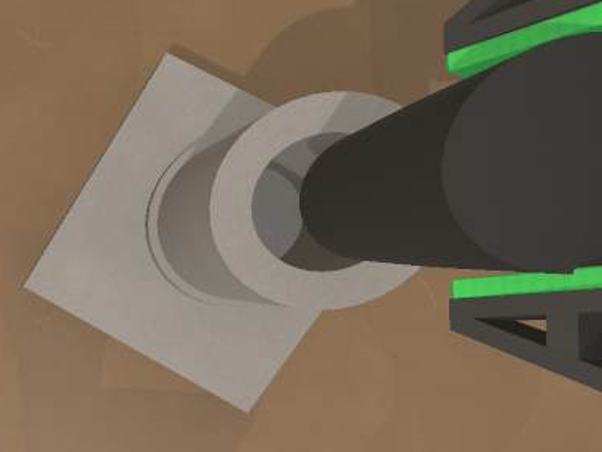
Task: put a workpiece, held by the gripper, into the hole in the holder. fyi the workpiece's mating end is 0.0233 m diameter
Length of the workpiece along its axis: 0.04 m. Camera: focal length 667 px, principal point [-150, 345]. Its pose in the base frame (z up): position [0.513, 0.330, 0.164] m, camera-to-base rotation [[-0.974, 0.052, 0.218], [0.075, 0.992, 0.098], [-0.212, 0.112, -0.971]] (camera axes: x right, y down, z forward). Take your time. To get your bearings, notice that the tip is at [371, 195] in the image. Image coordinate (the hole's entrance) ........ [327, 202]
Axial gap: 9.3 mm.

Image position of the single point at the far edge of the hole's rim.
[405, 187]
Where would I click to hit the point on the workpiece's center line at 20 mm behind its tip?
[453, 180]
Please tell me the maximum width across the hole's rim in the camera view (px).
157
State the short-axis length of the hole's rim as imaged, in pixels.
136
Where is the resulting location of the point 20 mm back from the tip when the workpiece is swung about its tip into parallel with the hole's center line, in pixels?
[453, 179]
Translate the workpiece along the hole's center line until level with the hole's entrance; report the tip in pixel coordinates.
[342, 201]
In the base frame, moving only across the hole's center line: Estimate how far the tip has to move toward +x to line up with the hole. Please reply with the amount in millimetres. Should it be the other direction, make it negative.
2.4
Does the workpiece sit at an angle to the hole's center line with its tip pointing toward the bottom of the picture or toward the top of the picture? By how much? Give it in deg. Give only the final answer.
0.0 deg
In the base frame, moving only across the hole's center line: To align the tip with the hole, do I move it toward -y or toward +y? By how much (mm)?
0.0 mm
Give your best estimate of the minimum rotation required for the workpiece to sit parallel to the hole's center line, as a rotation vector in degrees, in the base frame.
[0, 0, 0]
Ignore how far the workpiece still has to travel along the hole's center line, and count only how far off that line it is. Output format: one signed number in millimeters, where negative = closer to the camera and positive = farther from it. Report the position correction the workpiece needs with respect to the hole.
-2.4
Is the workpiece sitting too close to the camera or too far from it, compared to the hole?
Too far
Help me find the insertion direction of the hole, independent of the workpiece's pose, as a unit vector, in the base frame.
[0.00, 0.00, -1.00]
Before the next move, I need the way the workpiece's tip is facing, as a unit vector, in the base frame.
[0.00, 0.00, -1.00]
